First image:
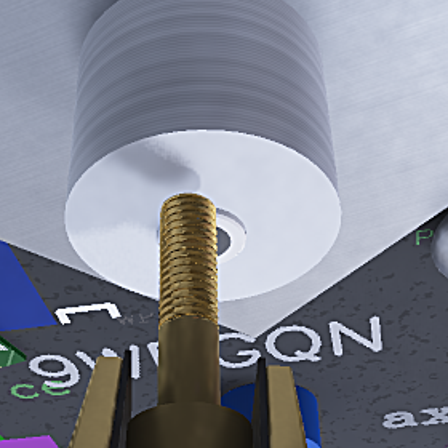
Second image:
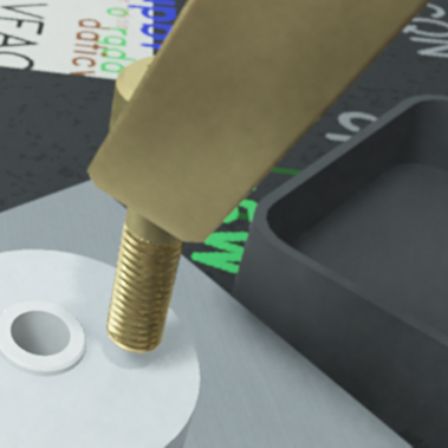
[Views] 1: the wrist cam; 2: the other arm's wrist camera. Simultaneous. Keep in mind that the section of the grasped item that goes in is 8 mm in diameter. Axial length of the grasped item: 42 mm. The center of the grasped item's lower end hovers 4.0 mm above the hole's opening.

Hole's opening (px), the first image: (201,242)
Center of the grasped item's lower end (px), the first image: (188,209)
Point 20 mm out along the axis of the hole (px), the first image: (203,354)
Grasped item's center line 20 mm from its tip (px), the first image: (188,330)
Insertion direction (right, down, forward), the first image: [-0.02, -0.82, 0.58]
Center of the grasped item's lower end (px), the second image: (133,333)
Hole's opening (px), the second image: (40,332)
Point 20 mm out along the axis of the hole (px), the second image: (51,230)
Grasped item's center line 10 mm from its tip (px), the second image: (143,282)
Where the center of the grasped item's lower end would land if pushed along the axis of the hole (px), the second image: (129,352)
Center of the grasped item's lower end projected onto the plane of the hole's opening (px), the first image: (188,187)

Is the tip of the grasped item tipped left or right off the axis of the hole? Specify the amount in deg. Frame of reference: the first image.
0°

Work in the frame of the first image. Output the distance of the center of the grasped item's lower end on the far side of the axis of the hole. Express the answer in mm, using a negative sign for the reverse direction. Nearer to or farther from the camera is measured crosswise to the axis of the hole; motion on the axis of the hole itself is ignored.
-13

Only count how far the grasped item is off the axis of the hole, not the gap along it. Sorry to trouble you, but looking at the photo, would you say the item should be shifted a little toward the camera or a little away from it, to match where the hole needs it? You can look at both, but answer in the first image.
away

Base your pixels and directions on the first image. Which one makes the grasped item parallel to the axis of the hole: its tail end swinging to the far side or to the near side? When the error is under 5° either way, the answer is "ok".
ok

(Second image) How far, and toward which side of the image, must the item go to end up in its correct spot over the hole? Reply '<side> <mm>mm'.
left 13mm

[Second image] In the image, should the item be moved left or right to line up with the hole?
Left
